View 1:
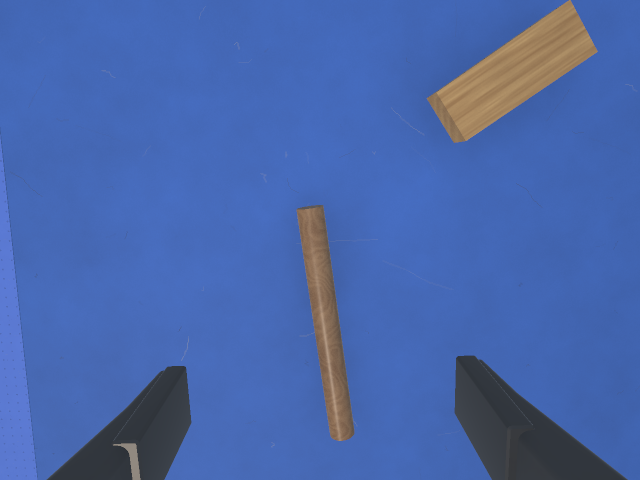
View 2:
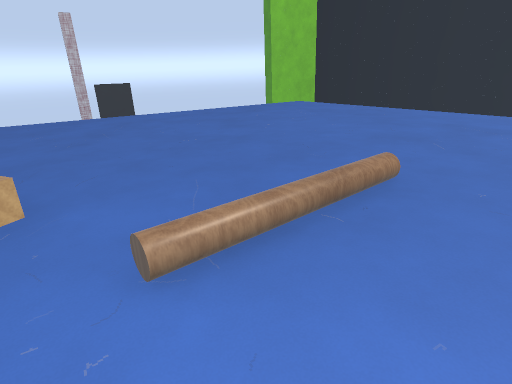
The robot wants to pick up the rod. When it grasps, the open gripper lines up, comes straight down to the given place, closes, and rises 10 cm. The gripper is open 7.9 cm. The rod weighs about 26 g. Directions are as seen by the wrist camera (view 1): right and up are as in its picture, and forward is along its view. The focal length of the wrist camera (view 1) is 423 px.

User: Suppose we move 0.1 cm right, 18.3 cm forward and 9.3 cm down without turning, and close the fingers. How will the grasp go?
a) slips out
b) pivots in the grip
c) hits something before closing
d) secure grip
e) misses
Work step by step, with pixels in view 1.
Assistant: Open fingertips: (268, 430) and (376, 426)
Their height above the table: 0.8 cm
Way in: clear.
The fingers overlap it by 1.0 cm from their tips.
Width at the pads: 1.7 cm
Once gripped, the pads press on it head-on.
Weight: about 26 g
Center of mass: (326, 325), 7.9 cm horizontally from the middle of where it's gripped
The pads can hold that.
Answer: d

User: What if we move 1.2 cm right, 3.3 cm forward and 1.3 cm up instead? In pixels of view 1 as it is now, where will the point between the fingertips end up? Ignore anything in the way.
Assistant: (354, 323)

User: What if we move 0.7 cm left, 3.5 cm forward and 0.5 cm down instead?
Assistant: (302, 370)

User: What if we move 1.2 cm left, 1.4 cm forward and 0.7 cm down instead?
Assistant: (287, 395)

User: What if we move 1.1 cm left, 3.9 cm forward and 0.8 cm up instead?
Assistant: (293, 334)

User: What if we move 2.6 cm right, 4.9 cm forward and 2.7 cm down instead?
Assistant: (384, 413)

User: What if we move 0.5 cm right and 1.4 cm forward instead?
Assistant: (335, 375)

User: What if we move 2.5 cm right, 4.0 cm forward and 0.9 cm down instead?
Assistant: (386, 377)
